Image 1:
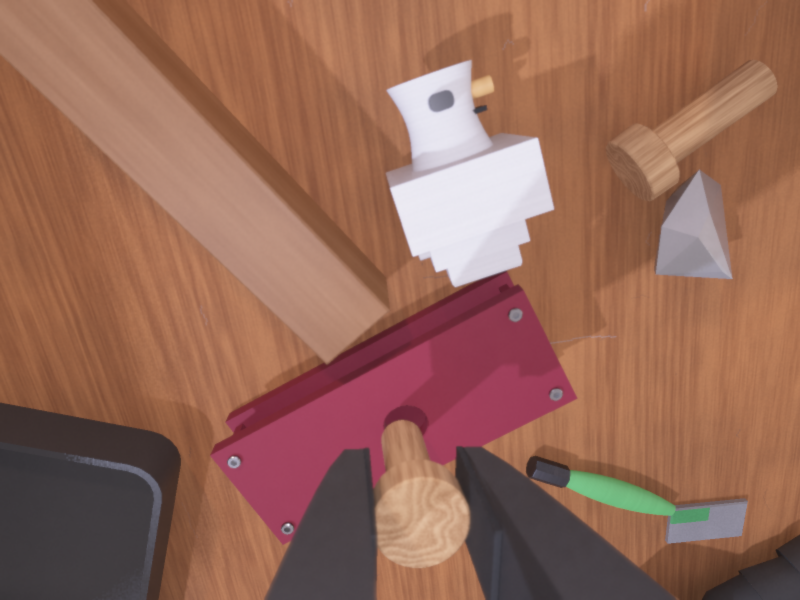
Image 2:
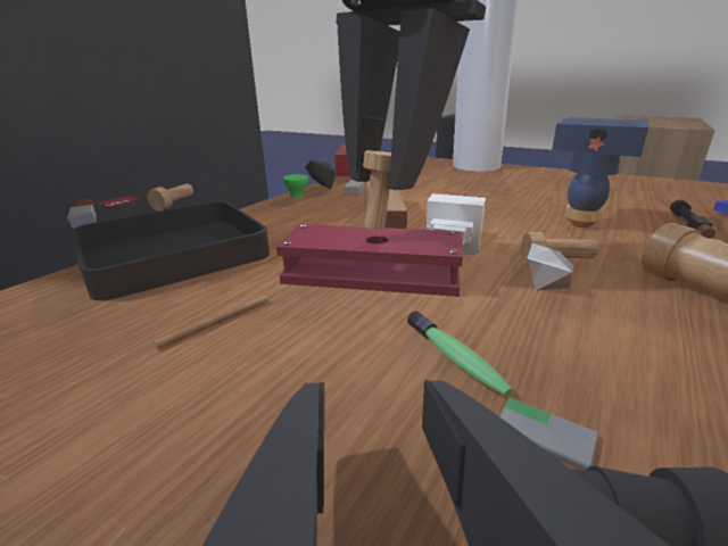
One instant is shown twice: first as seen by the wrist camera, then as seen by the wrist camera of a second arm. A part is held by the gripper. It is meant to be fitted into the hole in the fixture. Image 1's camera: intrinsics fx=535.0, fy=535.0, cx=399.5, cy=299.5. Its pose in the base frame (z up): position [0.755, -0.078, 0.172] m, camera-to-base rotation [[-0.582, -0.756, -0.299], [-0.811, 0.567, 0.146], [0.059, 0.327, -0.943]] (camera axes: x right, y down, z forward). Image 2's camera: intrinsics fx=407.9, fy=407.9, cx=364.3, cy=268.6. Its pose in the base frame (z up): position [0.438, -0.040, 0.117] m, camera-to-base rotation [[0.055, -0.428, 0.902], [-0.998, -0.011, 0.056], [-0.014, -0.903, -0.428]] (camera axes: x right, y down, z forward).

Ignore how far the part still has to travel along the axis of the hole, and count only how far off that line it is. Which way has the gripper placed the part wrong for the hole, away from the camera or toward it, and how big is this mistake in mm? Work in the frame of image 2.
Away from the camera, 1.2 mm.
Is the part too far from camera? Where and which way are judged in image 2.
Yes
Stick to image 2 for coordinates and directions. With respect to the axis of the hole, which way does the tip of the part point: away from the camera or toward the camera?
toward
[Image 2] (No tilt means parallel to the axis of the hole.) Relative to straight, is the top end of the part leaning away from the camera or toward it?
It leans 6 degrees away from the camera.
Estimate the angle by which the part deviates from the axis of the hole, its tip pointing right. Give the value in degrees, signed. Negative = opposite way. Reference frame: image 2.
-7
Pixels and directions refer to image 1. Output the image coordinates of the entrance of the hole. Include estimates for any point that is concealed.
[406, 425]
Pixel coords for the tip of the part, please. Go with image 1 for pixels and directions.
[401, 439]
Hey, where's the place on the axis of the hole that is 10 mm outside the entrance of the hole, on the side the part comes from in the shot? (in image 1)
[408, 443]
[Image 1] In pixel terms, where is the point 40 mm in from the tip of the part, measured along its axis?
[419, 514]
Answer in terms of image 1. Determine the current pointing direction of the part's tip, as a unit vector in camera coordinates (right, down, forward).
[-0.10, -0.17, 0.98]
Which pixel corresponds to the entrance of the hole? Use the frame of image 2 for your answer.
[376, 239]
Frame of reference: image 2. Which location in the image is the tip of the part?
[374, 227]
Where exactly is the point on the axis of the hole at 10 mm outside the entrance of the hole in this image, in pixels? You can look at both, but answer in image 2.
[376, 224]
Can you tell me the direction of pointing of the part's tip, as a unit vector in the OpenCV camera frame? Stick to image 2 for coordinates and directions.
[-0.12, 0.94, 0.33]
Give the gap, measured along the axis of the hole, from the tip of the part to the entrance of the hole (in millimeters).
7.8 mm
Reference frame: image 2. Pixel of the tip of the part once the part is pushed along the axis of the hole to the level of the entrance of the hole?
[374, 239]
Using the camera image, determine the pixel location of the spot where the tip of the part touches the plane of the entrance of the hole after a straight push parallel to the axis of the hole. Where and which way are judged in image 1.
[400, 425]
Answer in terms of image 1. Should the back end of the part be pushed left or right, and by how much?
Left, 3°
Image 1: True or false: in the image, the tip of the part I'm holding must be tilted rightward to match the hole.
True
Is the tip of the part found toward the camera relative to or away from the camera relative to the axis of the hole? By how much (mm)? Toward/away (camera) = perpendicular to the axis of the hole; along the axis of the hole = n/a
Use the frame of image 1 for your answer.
toward, 0.3 mm
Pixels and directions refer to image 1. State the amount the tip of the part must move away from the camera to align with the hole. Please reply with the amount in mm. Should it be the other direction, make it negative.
0.3
